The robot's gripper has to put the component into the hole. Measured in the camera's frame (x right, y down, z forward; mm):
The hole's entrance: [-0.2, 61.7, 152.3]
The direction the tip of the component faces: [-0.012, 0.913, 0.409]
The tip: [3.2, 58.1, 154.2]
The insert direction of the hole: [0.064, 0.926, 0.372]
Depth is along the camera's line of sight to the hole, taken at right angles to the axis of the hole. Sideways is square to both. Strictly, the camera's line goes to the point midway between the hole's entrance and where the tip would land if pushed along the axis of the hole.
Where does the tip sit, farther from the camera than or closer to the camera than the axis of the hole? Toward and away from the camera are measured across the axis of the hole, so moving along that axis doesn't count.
farther
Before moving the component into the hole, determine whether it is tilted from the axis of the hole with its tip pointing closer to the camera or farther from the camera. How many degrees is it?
2.5 degrees farther
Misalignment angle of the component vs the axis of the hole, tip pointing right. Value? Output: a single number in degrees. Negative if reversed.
-4.3
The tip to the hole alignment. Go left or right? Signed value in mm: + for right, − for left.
-4
